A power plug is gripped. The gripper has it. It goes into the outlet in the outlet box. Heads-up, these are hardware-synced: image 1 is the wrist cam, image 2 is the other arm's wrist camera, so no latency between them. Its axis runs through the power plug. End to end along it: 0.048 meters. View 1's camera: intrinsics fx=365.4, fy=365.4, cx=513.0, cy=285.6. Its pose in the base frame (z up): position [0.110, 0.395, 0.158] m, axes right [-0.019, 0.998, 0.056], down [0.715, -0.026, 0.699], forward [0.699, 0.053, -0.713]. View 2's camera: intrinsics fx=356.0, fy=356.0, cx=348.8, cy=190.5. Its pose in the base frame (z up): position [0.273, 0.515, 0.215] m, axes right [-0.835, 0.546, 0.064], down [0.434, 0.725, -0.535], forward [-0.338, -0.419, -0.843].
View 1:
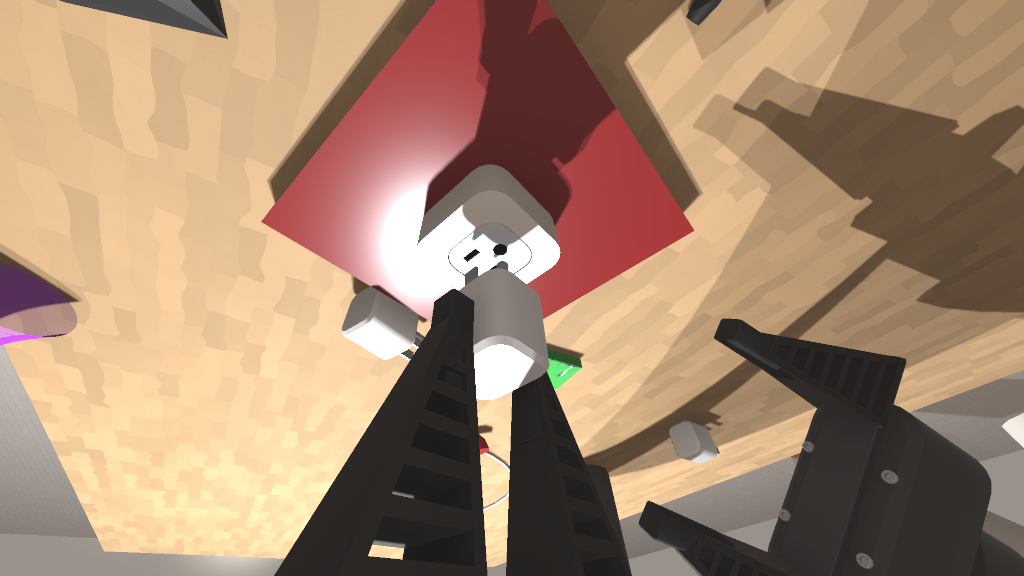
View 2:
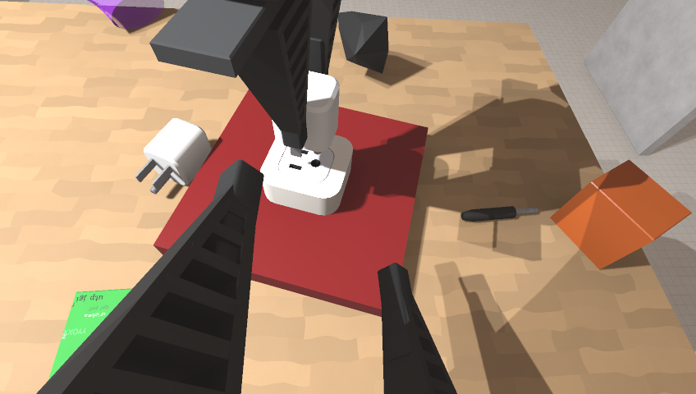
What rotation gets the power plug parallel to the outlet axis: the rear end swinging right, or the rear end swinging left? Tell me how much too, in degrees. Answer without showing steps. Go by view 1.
0°

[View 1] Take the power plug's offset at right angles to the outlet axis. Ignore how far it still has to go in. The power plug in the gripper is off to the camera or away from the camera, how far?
To the camera, 1.2 mm.

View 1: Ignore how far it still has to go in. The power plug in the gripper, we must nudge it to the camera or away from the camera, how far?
Away from the camera, 1.2 mm.
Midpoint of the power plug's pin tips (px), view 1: [491, 272]
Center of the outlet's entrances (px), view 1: [490, 257]
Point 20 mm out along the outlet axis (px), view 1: [490, 289]
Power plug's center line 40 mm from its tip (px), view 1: [492, 353]
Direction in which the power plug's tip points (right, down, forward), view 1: [-0.05, -0.70, 0.71]
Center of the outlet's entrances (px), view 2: [306, 160]
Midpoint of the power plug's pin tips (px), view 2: [308, 149]
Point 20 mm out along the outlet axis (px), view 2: [305, 140]
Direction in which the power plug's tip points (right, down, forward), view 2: [-0.06, 0.54, 0.84]
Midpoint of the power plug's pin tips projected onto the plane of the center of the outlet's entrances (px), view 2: [308, 160]
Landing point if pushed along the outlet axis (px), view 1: [491, 255]
